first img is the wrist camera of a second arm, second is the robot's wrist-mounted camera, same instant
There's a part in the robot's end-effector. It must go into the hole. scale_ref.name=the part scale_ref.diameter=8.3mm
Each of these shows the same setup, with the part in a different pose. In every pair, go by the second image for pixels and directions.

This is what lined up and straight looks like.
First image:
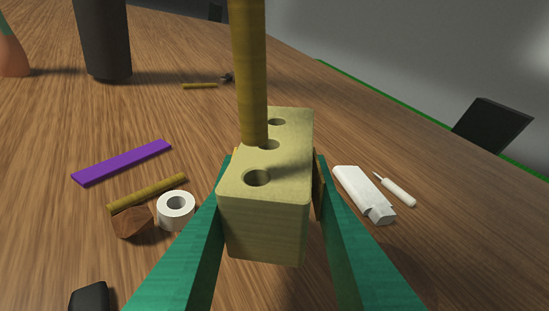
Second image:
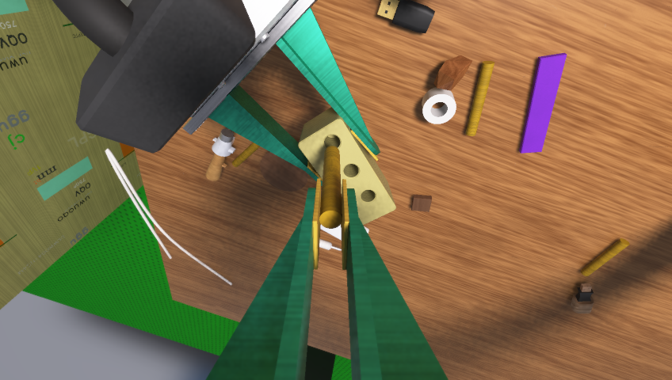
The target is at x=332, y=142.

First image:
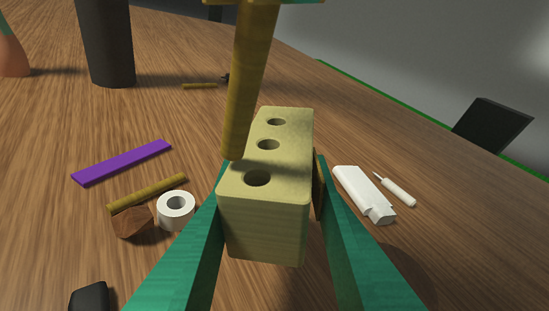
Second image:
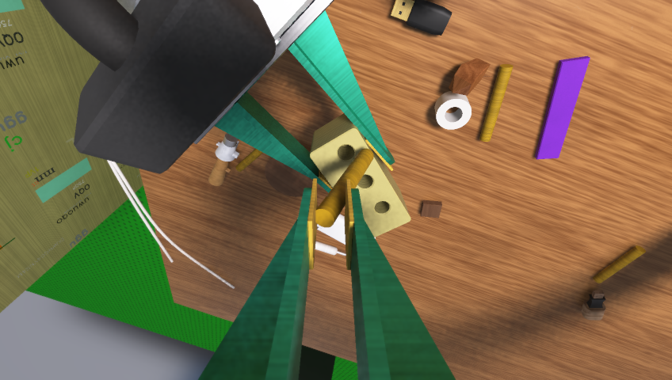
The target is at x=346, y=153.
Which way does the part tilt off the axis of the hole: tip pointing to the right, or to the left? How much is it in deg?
Right, 20°

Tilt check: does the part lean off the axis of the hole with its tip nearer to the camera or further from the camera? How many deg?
Further, 5°

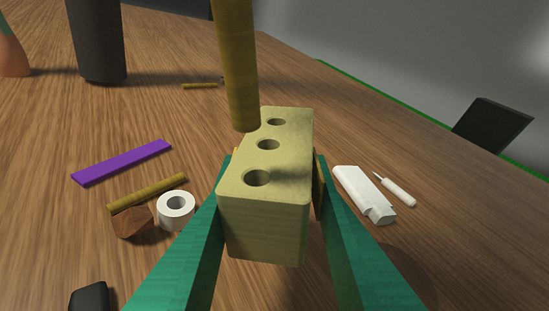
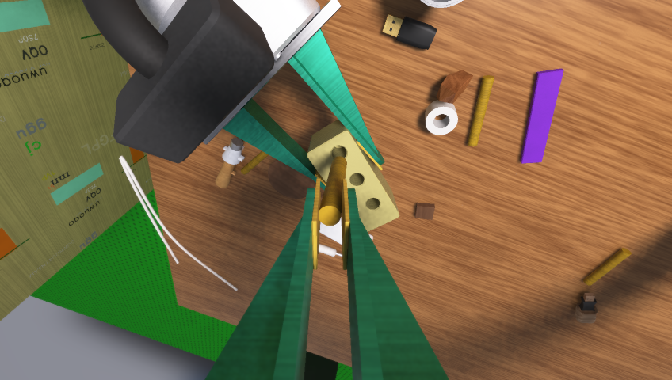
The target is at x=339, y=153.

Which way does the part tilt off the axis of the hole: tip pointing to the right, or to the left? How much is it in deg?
Right, 4°

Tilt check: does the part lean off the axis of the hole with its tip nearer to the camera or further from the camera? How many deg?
Further, 6°

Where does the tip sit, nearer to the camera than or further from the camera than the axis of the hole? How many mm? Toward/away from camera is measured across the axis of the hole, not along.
Nearer, 2.5 mm

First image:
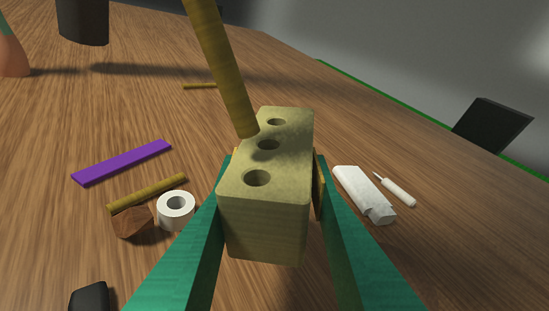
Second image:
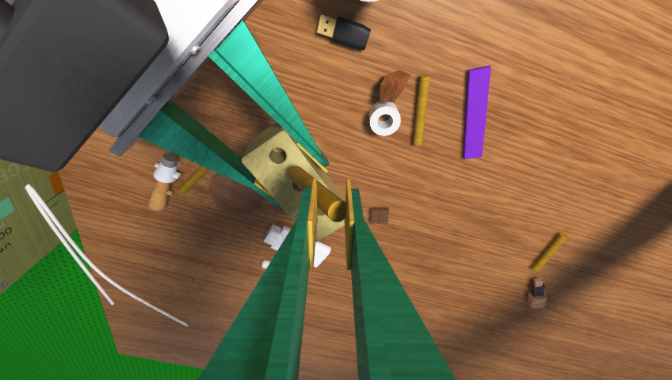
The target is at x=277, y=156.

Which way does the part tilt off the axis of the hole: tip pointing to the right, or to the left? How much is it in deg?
Left, 14°

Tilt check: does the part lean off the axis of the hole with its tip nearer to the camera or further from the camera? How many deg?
Further, 9°

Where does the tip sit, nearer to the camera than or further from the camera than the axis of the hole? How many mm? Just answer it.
Further, 5.4 mm
